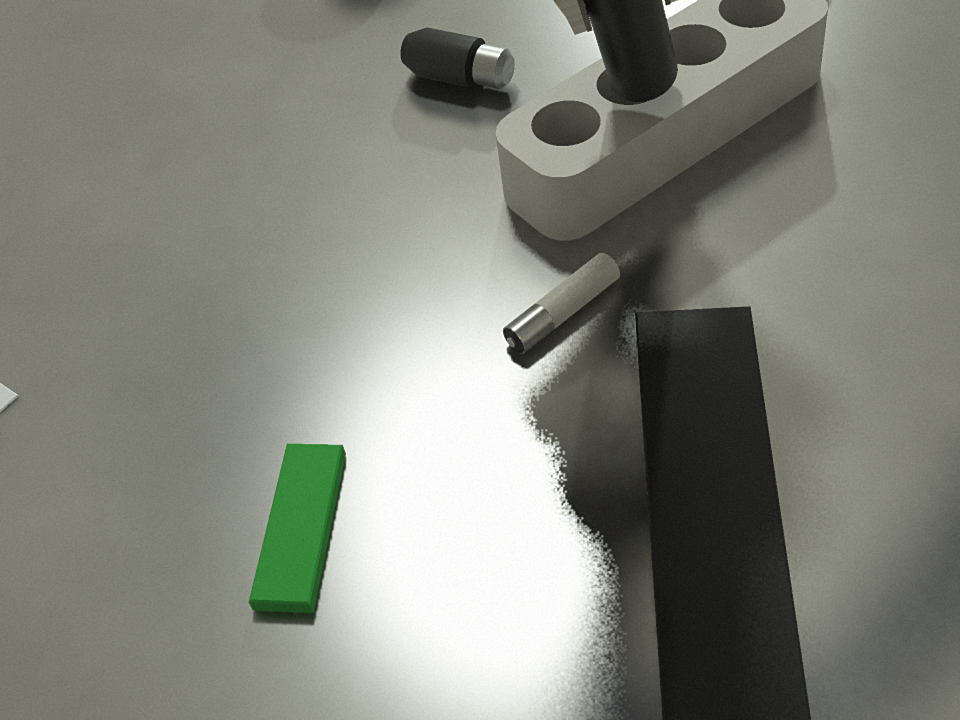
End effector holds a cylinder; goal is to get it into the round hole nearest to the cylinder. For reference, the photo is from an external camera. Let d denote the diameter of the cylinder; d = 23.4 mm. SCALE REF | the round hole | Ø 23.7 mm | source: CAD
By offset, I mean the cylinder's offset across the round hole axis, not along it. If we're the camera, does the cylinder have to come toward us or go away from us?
away from us

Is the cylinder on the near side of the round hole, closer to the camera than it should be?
Yes

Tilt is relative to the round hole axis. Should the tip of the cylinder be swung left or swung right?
It should be swung left.

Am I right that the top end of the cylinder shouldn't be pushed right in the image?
No

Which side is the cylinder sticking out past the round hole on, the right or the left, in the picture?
right

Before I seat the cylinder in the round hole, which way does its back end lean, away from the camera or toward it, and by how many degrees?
Toward the camera, by 16 degrees.

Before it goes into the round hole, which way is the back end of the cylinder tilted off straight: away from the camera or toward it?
The back end is tilted 16° toward the camera.

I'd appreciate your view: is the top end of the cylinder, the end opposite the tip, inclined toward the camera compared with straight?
Yes
